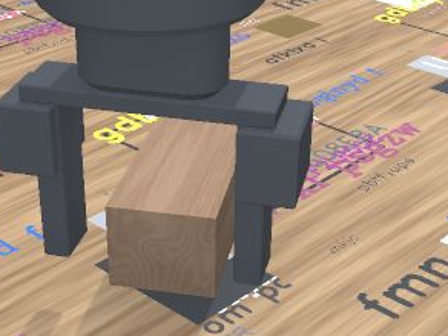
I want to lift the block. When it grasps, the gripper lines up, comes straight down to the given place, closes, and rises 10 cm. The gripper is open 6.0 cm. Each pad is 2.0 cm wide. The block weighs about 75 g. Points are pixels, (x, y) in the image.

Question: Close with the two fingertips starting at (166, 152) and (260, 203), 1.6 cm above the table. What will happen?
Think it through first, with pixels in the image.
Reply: Way in: a finger hits the block at (158, 116).
Answer: A finger hits the block on the way in.
